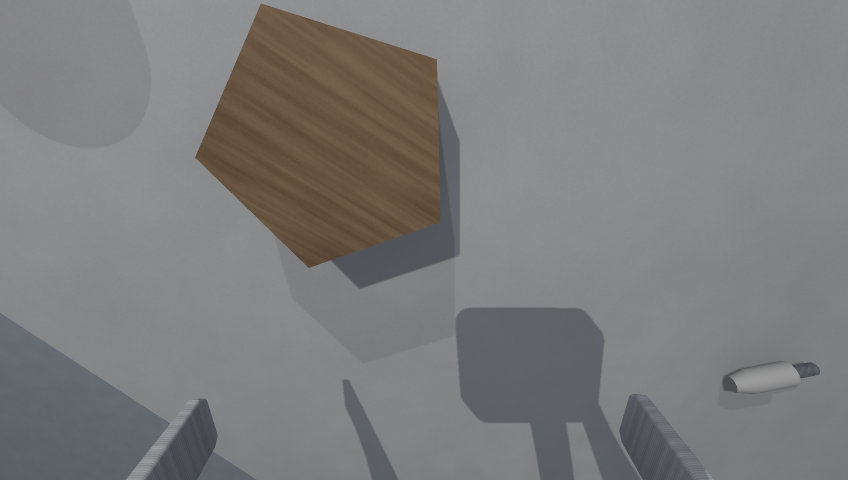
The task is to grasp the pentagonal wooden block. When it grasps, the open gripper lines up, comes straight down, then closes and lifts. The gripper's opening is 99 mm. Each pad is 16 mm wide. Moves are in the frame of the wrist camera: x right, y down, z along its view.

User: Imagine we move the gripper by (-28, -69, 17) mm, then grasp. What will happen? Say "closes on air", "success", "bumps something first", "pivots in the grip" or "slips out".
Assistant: success

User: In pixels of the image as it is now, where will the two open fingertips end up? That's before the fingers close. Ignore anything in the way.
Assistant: (149, 148) and (496, 147)

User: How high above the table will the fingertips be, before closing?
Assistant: 21 mm
